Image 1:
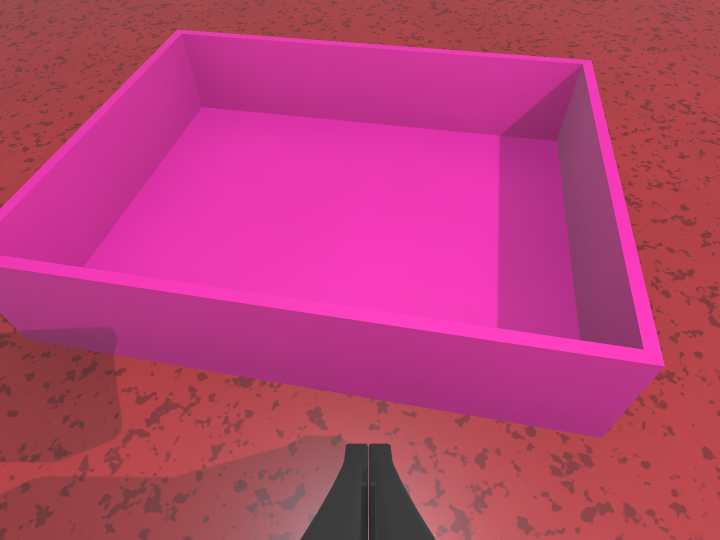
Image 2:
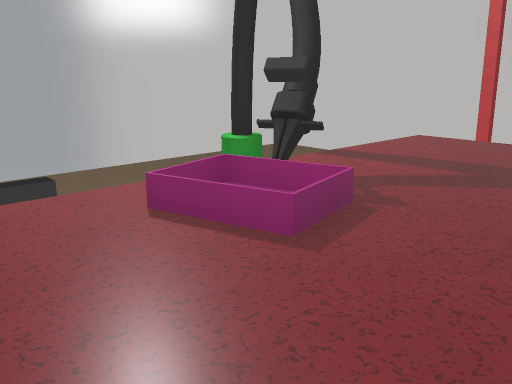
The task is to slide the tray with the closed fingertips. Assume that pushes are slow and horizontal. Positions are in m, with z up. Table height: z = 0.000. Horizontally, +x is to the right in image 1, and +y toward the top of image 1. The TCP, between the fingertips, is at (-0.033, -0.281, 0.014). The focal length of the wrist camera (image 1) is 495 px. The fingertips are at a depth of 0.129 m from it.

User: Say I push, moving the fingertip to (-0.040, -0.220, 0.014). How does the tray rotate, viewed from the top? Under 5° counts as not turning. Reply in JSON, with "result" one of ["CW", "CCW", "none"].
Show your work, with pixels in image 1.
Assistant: The push goes from (368, 476) to (347, 293).
In image 1, it goes mostly up.
The center of mass is at (339, 200).
The push's line passes through the center of mass.
Pushing up, through the center of mass, slides it with almost no turn.
Answer: {"result": "none"}
